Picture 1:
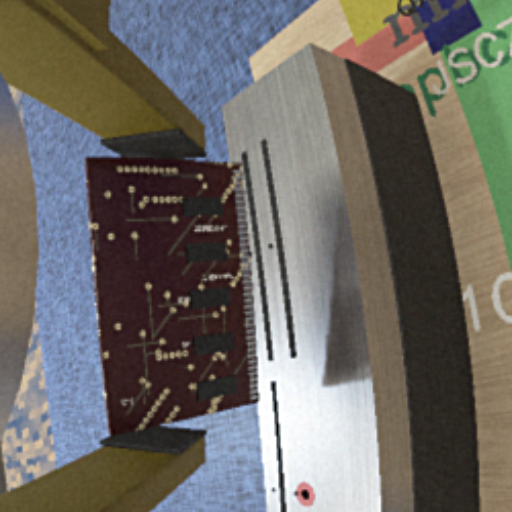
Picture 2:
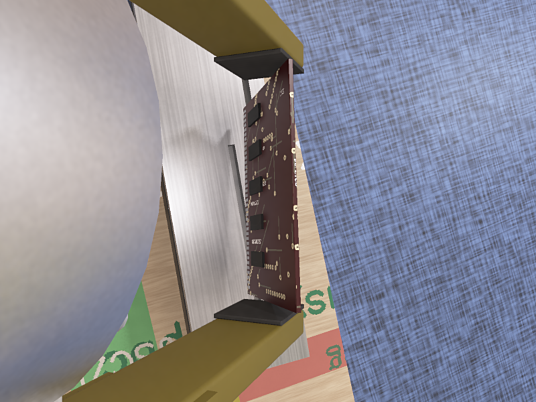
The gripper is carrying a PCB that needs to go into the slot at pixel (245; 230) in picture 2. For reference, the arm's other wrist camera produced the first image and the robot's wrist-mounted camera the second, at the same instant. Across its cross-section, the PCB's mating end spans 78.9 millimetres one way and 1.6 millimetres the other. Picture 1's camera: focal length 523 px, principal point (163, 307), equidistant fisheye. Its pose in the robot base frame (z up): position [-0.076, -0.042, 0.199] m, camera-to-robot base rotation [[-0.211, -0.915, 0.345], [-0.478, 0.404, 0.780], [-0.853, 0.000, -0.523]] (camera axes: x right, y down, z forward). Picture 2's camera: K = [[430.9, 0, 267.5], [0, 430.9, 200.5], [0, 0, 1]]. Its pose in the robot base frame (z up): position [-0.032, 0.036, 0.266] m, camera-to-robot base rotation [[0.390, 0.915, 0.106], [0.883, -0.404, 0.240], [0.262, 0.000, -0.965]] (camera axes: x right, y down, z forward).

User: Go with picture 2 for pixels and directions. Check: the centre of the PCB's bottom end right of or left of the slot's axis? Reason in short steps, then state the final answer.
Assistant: Leading end at (247, 199), slot at (245, 230)
Gap along the axis ≈ 16.0 mm
Pushed straight in, it lands at (239, 199)
Its miss has a component of 6.4 px left
Scale that way ≈ 2.12 px/mm
Offset = 6.4 / 2.12 = 3.0 mm
So: Left
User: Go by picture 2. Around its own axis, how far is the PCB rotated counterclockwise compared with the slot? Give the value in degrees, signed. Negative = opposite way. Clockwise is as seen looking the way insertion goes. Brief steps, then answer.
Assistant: Across its leading end, its midline runs from (245, 112) to (249, 289)
Matched to the slot, that would run from (230, 113) to (263, 287)
So it's rolled about 10° clockwise
So: -10
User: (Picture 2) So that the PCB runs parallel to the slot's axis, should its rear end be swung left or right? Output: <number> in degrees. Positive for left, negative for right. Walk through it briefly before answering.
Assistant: Leading end at (247, 199)
50 mm back along its center line: (290, 183)
If it were straight, that would be at (281, 198)
The difference has a component of 9.1 px right
At about 3.04 px/mm, that's 9.1 / 3.04 = 3.0 mm
Its rear end leans asin(3.0 / 50) = 3° that way, so its leading end points left
So: 3
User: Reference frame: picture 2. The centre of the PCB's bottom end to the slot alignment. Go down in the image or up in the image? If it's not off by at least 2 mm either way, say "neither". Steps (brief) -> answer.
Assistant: Leading end at (247, 199), slot at (245, 230)
Gap along the axis ≈ 16.0 mm
Pushed straight in, it lands at (239, 199)
Its miss has a component of 31.5 px up in the image
Scale that way ≈ 2.16 px/mm
Offset = 31.5 / 2.16 = 14.6 mm
So: Down
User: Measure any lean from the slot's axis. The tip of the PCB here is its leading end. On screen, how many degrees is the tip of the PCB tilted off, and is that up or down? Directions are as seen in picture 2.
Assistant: 5°, down
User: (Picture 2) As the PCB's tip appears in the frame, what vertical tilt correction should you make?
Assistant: Tip tilted up
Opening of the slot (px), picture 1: (279, 243)
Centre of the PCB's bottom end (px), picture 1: (251, 282)
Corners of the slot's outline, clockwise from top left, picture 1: (260, 142), (266, 138), (297, 356), (290, 357)
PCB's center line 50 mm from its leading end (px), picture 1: (108, 295)
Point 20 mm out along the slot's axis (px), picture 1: (235, 238)
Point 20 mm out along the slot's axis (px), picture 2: (256, 234)
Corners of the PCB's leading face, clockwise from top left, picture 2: (243, 112), (246, 112), (250, 289), (247, 289)
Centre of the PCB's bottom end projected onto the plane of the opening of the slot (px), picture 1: (286, 284)
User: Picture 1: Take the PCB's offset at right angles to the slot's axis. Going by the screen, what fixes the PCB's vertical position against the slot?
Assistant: Bring it higher
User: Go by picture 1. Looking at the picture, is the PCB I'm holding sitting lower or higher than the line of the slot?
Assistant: lower
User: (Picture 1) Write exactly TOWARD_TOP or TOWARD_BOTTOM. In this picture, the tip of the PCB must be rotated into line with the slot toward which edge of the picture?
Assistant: TOWARD_BOTTOM
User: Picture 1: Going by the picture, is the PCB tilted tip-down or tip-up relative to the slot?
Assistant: tip-up
